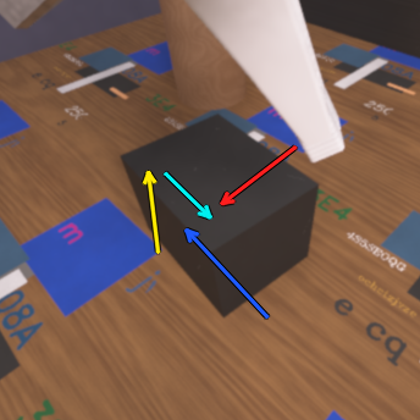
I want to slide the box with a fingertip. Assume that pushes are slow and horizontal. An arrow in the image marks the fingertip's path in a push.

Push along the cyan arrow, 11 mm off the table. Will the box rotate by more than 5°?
No.
